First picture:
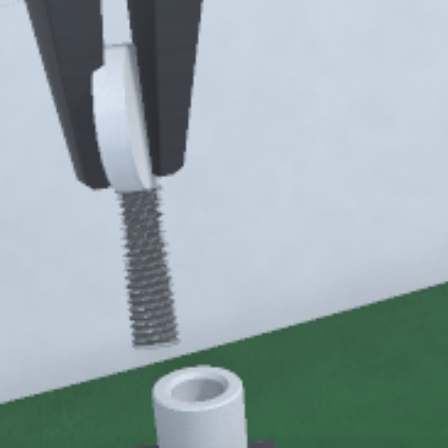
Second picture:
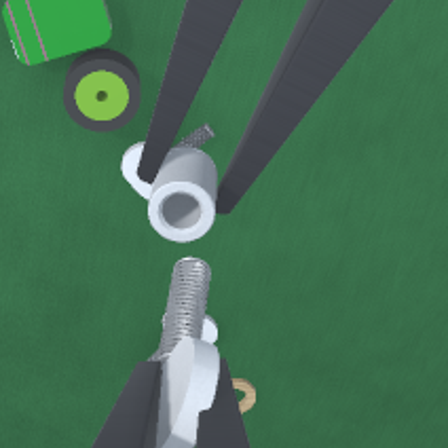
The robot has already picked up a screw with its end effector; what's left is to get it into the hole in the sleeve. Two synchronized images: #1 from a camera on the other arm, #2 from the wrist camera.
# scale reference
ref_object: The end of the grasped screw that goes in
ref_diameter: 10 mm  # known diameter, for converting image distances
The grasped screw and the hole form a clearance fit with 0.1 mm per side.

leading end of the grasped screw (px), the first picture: (156, 345)
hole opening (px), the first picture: (196, 386)
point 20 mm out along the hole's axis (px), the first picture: (187, 289)
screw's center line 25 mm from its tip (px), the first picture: (141, 221)
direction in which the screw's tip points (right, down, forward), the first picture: [0.11, 0.99, 0.05]
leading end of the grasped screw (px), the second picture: (192, 269)
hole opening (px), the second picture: (181, 212)
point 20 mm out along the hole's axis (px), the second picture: (176, 249)
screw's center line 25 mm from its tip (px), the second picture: (180, 343)
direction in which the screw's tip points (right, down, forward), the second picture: [0.07, -0.64, 0.76]
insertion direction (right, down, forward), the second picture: [-0.02, -0.39, 0.92]
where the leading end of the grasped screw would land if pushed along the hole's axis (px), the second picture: (193, 263)
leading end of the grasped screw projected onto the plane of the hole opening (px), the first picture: (158, 359)
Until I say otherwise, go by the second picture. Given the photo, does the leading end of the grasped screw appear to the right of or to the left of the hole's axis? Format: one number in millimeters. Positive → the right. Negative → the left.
+4.6
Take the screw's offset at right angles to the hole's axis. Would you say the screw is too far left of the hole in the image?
No
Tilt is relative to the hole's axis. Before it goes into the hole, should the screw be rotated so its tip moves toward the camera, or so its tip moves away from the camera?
It should be rotated so its tip moves away from the camera.
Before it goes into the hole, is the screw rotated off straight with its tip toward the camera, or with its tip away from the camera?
It's rotated with its tip toward the camera.
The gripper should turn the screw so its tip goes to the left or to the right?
So the tip goes to the left.
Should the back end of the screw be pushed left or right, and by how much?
Right, 2°
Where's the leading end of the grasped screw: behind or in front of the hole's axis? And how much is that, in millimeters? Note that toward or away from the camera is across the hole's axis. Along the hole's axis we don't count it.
14.3 mm behind
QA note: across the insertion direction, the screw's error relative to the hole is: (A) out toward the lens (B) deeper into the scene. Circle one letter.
B
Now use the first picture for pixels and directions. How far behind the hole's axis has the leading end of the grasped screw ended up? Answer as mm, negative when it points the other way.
+13.3
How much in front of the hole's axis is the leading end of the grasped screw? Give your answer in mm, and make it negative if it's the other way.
-13.3
